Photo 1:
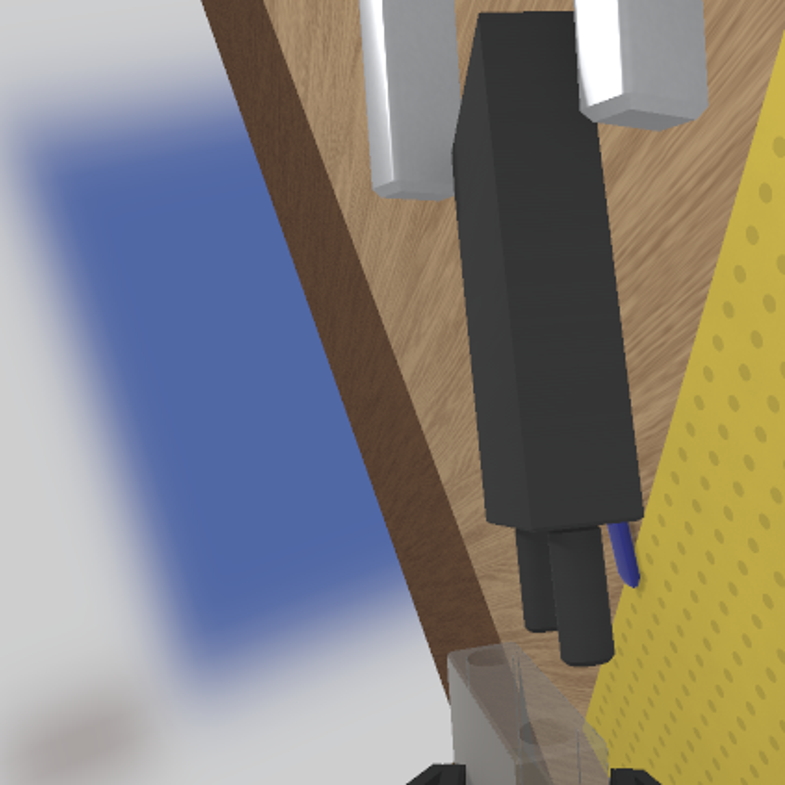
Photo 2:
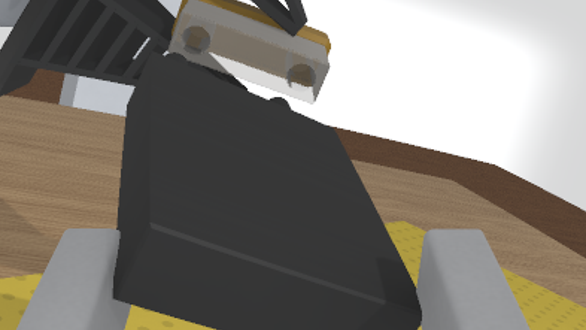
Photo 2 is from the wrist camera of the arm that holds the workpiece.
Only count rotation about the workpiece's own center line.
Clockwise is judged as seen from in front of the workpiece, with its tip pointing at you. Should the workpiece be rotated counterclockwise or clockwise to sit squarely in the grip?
clockwise

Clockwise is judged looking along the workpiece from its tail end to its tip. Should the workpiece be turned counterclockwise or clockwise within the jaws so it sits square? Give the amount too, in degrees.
counterclockwise, 28 degrees

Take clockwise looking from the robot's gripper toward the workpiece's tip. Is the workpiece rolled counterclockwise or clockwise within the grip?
clockwise
